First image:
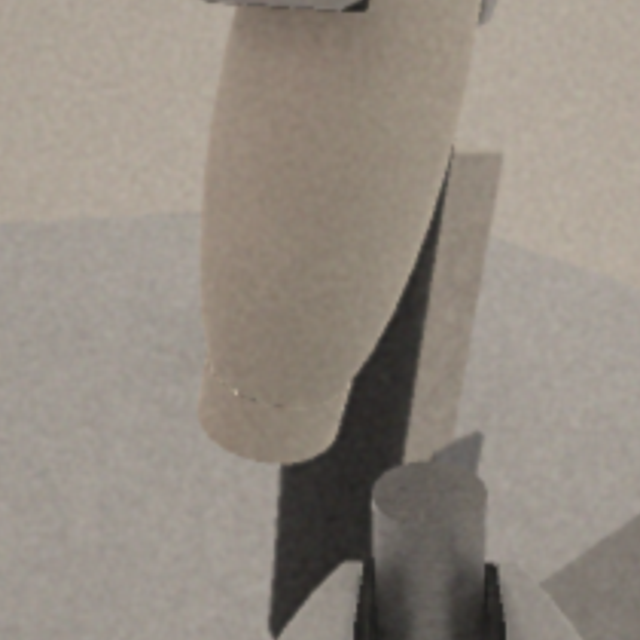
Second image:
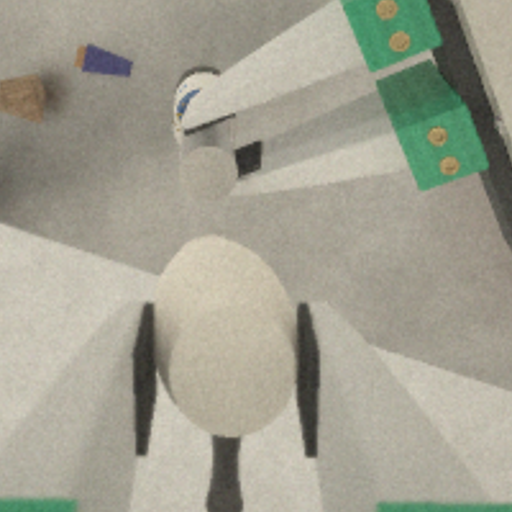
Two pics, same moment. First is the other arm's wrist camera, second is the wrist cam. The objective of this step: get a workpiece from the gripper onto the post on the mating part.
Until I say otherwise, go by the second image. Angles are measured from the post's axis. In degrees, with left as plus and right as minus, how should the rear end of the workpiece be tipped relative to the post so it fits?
+2°

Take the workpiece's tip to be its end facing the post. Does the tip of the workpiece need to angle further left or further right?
Further right
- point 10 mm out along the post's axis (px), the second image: (209, 191)
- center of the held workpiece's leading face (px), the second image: (209, 274)
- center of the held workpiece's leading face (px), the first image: (268, 415)
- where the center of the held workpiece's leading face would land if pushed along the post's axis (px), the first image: (271, 449)

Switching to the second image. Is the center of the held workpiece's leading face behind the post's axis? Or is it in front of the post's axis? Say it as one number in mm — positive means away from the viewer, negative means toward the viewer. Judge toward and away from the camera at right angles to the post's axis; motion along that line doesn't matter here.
24.3

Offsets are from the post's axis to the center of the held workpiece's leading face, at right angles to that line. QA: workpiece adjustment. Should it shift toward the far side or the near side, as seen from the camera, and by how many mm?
Near side, 24.3 mm
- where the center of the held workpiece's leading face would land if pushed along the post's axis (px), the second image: (209, 263)
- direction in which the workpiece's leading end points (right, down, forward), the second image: [-0.06, 0.06, 1.00]
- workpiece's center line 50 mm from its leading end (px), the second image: (224, 337)
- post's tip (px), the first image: (429, 491)
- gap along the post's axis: 5.1 mm
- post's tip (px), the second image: (208, 174)

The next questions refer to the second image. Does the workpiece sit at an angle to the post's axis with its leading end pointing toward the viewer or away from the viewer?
away

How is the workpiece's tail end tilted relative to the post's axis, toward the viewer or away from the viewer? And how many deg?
toward, 19 degrees
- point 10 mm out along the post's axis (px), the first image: (429, 420)
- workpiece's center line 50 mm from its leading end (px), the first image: (354, 48)

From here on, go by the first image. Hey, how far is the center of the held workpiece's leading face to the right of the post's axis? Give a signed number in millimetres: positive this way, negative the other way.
-20.5

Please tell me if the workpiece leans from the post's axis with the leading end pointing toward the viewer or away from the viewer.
away

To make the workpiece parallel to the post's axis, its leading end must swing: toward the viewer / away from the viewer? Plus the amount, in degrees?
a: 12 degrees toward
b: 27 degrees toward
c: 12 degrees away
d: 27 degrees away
a

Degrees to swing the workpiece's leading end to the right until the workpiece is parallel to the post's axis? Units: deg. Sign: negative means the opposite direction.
15

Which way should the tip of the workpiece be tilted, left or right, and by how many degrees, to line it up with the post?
Right, 15 degrees

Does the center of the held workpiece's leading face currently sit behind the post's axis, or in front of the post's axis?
behind

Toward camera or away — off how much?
13.1 mm away from the camera.
